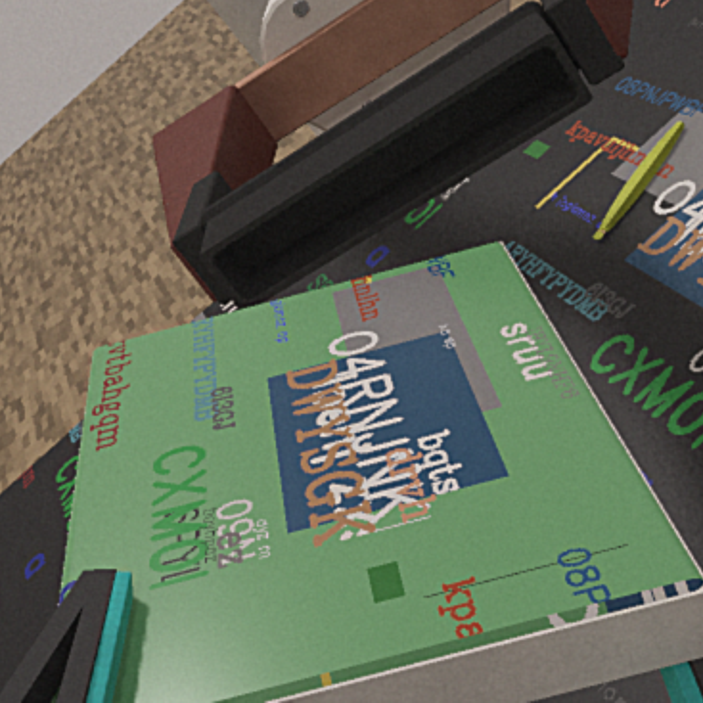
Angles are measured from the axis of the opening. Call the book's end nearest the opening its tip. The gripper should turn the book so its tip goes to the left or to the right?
So the tip goes to the right.

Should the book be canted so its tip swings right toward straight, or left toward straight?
Right

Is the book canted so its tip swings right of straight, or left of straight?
Left

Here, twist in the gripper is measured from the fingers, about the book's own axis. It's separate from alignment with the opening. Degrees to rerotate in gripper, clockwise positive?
+14°

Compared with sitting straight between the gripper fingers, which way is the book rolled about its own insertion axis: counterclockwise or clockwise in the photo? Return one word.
counterclockwise

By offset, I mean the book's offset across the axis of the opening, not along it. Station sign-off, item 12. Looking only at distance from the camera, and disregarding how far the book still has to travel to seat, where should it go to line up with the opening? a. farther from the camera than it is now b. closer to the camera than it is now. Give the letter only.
b

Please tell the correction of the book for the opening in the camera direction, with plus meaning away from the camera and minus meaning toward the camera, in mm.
-17.9 mm

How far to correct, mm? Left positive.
-18.2 mm

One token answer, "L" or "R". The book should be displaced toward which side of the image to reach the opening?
R

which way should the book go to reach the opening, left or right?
right

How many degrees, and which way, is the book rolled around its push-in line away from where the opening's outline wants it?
20° clockwise.
